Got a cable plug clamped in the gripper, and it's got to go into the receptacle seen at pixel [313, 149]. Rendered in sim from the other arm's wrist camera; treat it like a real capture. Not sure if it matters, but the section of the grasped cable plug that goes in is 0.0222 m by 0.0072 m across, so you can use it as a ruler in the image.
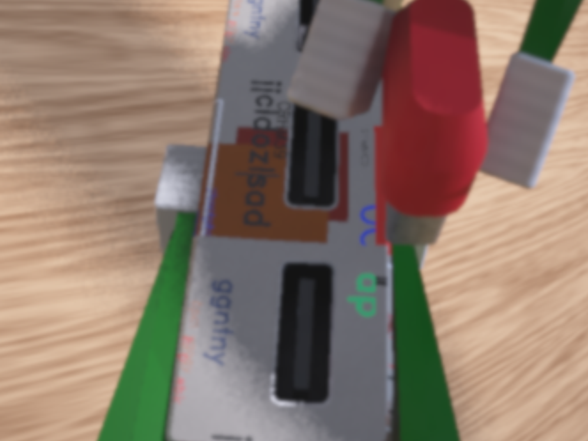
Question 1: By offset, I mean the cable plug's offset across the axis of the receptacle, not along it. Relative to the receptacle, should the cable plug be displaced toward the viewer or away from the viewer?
Away from the viewer
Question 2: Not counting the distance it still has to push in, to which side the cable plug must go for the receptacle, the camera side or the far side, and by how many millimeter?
To the far side, 13.1 mm.
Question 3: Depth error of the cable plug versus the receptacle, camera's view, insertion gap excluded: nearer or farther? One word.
nearer
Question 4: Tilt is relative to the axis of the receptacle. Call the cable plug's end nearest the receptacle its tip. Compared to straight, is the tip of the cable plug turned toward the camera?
No
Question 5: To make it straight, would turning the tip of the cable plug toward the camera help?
Yes
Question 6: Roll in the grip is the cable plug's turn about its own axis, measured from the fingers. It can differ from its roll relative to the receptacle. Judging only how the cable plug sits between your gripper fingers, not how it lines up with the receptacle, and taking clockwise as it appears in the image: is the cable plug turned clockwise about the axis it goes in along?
No
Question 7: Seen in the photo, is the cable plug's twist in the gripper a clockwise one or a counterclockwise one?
It's a counterclockwise twist.
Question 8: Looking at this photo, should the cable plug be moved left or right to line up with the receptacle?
It should be moved left.
